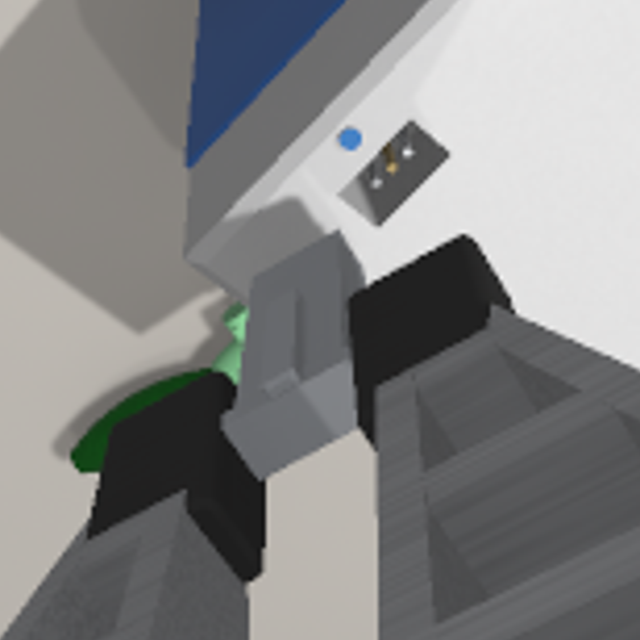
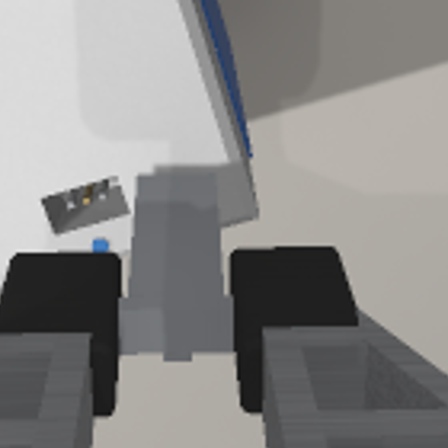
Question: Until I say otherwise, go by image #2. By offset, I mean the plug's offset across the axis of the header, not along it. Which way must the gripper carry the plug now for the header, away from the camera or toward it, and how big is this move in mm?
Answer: Away from the camera, 4.5 mm.

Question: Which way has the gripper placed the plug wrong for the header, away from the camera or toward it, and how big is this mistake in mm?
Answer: Toward the camera, 4.5 mm.

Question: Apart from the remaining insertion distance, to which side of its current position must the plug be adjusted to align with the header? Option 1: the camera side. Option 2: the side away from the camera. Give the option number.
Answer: 2

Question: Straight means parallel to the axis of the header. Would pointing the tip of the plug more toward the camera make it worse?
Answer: Yes

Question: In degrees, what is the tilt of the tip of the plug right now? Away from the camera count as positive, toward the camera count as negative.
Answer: -6°

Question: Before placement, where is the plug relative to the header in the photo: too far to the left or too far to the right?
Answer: It's too far to the right.

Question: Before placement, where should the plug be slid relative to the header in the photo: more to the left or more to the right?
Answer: It should be slid more to the left.

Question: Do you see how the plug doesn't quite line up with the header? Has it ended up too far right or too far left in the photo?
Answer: It's ended up too far right.

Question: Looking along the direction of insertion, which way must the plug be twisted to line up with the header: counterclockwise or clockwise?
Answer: counterclockwise

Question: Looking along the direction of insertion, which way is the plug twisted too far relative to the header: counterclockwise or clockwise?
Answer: clockwise

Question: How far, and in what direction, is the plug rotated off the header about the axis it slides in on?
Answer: 17 degrees clockwise
